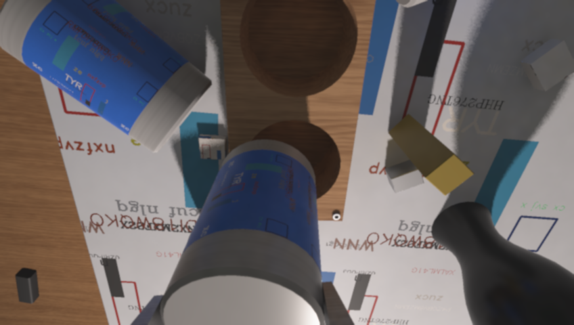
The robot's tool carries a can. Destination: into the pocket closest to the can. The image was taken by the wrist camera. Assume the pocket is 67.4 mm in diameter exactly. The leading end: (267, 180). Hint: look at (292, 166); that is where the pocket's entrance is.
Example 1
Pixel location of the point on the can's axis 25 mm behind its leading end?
(263, 204)
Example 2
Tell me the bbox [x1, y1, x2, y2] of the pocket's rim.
[244, 120, 340, 205]
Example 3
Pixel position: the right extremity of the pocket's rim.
(340, 167)
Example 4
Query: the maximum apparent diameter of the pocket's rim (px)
96
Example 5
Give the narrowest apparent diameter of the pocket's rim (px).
85
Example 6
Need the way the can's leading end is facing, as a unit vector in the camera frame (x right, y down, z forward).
[0.04, -0.51, 0.86]
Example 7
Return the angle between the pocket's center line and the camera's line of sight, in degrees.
28
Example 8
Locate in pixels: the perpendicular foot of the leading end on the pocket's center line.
(292, 173)
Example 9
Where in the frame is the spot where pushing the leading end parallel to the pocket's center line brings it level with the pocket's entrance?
(268, 173)
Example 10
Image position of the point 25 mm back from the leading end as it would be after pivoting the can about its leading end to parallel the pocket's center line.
(265, 202)
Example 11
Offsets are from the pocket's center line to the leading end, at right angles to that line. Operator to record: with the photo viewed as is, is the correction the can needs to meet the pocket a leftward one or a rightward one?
Rightward
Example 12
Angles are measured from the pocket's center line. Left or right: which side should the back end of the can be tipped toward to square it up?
Right
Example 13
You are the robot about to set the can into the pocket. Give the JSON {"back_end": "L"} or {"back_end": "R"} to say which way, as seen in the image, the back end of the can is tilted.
{"back_end": "L"}
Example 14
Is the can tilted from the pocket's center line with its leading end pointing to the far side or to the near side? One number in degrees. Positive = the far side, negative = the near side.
-3
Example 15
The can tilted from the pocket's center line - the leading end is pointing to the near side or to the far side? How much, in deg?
3° to the near side
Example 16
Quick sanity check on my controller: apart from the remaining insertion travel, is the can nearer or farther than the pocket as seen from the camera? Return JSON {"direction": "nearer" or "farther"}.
{"direction": "farther"}
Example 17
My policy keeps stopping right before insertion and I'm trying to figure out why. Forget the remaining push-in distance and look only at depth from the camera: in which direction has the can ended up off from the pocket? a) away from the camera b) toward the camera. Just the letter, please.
a
